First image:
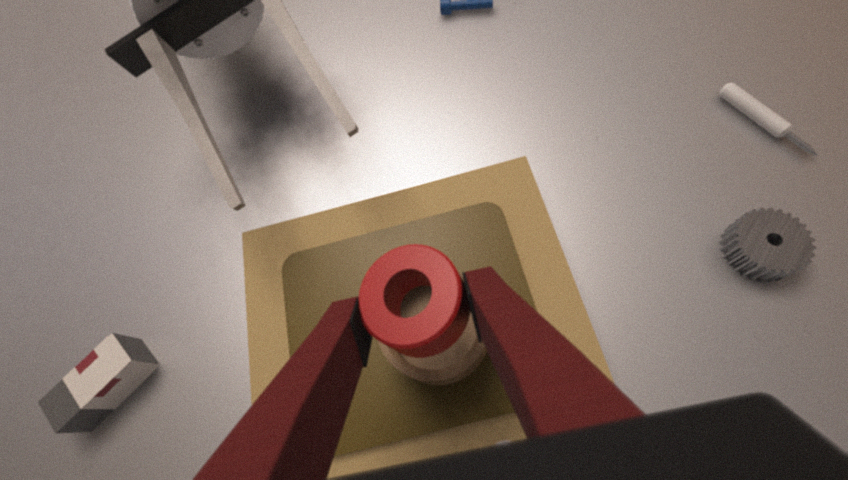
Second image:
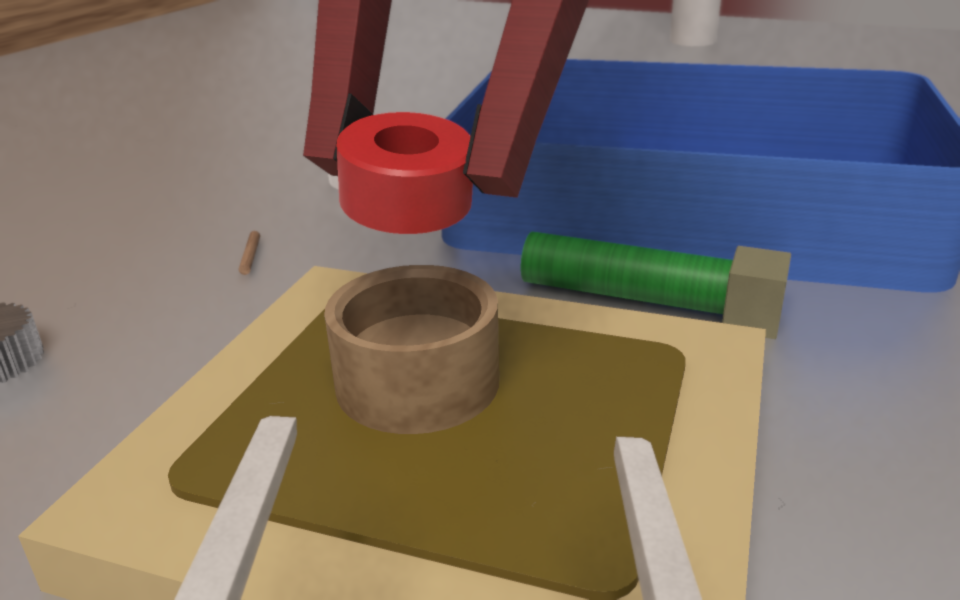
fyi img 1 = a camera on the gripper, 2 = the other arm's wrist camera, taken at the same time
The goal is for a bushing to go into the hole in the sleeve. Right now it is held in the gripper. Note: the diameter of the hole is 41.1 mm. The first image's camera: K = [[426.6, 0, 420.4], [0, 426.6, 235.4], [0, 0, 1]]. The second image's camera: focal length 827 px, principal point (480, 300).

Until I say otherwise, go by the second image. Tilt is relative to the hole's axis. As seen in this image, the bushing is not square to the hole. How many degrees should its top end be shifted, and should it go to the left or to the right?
4.4 degrees, to the left
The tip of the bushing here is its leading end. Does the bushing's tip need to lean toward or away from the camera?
It needs to lean toward the camera.
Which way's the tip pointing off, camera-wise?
Away from the camera.
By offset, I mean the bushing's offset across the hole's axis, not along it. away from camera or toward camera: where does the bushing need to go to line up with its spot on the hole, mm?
toward camera, 1.4 mm
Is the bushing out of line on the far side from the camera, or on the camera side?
On the far side from the camera, 1.4 mm.
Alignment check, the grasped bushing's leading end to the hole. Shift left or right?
left
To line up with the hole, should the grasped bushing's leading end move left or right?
left
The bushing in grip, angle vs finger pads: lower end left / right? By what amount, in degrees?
7.4 deg left
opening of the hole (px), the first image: (431, 320)
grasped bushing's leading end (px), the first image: (422, 307)
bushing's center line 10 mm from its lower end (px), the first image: (414, 299)
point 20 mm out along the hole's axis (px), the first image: (425, 310)
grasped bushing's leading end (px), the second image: (405, 198)
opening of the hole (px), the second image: (411, 304)
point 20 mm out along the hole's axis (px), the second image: (406, 242)
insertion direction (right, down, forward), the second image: [0.03, 0.87, 0.49]
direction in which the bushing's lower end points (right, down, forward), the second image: [-0.06, 0.80, 0.60]
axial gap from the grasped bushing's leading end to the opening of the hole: 32.8 mm
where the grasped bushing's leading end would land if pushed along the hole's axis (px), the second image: (413, 301)
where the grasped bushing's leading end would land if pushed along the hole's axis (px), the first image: (432, 324)
